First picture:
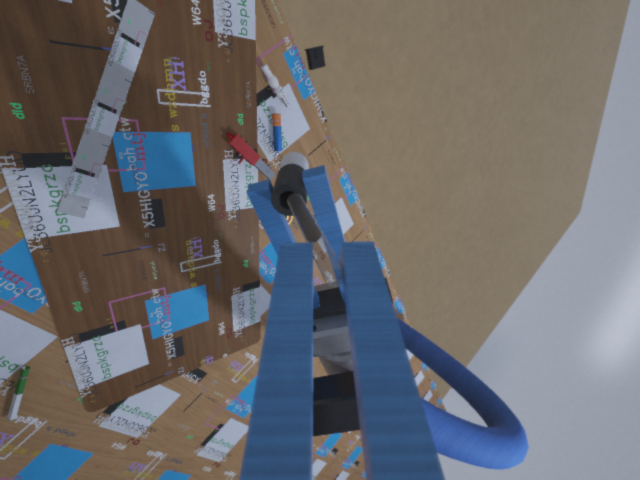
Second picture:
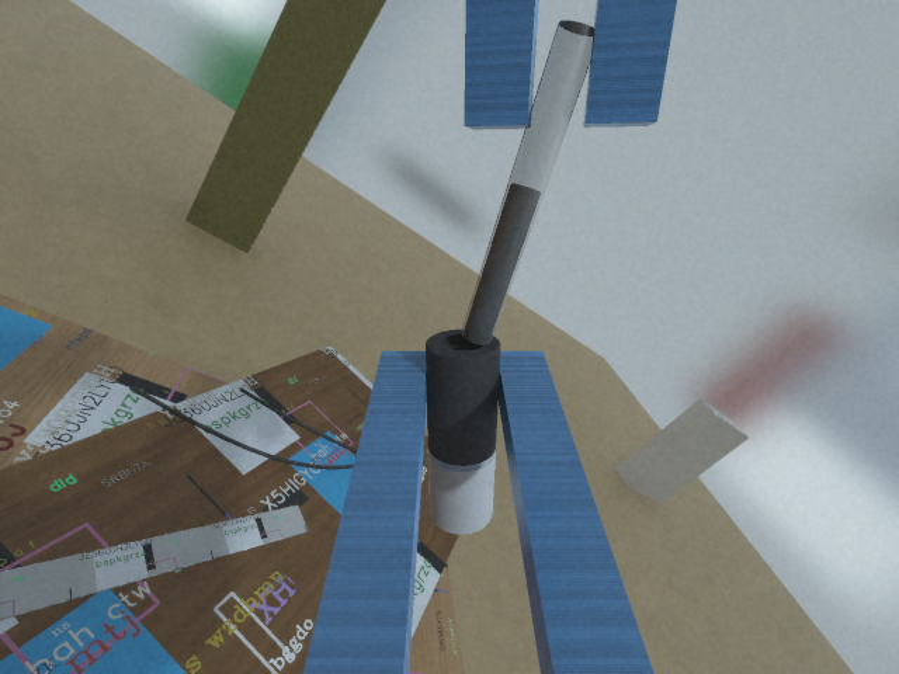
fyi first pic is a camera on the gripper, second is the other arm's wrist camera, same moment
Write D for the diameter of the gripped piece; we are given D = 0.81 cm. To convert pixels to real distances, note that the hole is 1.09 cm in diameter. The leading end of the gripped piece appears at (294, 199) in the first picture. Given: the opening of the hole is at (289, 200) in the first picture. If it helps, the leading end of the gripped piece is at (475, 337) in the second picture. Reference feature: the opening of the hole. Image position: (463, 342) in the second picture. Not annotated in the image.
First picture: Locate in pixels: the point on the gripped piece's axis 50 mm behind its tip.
(322, 251)

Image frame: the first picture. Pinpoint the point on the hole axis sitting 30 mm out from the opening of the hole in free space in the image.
(284, 229)

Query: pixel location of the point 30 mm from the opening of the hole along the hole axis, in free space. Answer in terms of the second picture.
(464, 220)

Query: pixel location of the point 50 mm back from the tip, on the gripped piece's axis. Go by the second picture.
(546, 125)

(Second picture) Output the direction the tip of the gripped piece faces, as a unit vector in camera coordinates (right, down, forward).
[-0.26, 0.86, 0.43]

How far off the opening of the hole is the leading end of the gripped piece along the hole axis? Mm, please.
1 mm

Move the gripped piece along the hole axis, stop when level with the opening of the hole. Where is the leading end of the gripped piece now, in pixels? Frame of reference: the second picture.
(475, 341)

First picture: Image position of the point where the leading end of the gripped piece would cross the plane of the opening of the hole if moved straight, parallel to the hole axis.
(294, 198)

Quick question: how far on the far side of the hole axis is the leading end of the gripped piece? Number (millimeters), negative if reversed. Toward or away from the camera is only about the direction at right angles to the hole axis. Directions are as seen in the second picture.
0

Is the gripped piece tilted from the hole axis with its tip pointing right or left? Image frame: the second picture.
left

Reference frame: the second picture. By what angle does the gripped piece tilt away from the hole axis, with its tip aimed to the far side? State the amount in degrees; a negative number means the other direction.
3

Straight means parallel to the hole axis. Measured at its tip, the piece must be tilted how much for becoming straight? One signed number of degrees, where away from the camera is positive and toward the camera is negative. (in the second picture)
-3°

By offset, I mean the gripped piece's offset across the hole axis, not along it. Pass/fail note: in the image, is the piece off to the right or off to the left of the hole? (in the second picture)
Off to the right

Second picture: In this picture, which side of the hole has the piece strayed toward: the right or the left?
It has strayed toward the right.
